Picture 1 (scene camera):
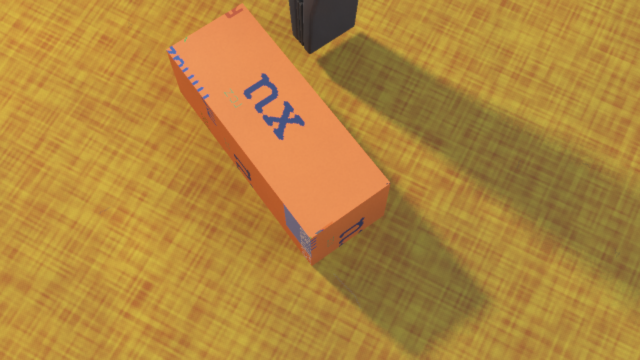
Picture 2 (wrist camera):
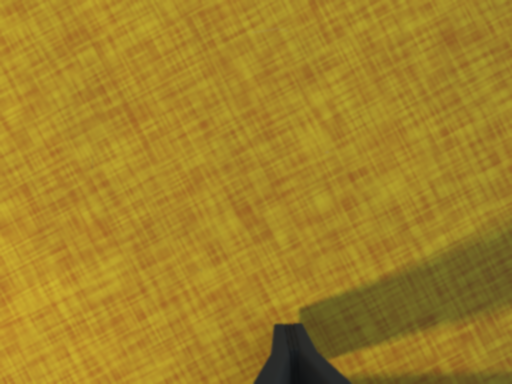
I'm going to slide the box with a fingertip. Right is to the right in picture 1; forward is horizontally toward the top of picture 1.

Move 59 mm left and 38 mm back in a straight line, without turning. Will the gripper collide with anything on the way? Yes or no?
Yes
